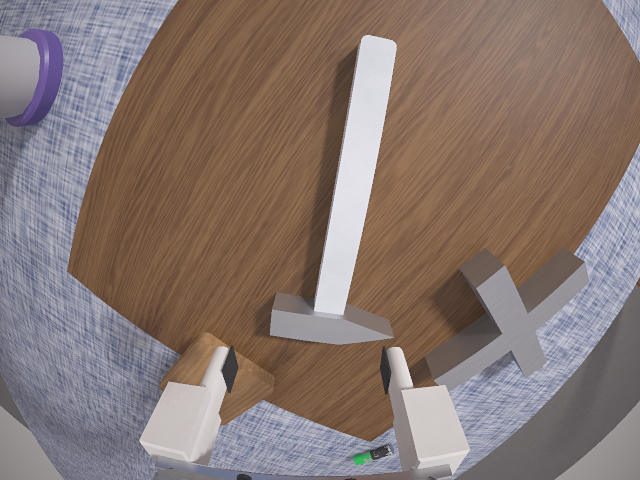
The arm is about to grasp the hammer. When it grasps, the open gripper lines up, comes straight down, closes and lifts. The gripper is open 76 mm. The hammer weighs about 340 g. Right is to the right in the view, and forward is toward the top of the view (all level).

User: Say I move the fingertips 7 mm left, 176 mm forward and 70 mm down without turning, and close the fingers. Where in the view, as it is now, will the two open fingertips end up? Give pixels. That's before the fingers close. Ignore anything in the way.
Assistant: [237, 31] and [362, 24]

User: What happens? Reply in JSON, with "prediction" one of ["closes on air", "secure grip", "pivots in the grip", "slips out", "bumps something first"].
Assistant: {"prediction": "closes on air"}

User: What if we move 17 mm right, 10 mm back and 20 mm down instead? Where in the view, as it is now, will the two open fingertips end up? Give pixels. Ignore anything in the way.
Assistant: [273, 348] and [401, 345]

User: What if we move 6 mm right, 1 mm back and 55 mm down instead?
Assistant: [264, 303] and [376, 302]

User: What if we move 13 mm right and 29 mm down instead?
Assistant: [268, 325] and [394, 323]

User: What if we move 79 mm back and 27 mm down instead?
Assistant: [261, 406] and [362, 407]
